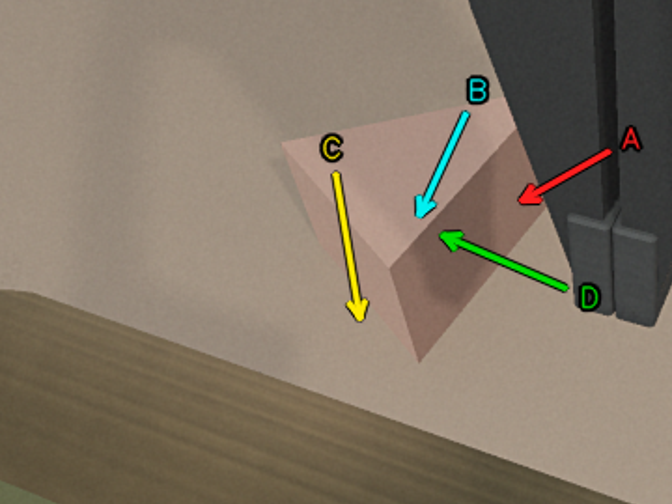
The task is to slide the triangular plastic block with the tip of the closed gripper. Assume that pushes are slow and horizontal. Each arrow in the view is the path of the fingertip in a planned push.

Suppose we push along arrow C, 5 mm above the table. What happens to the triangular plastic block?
It slides, and turns counterclockwise by about 65° (seen from above).
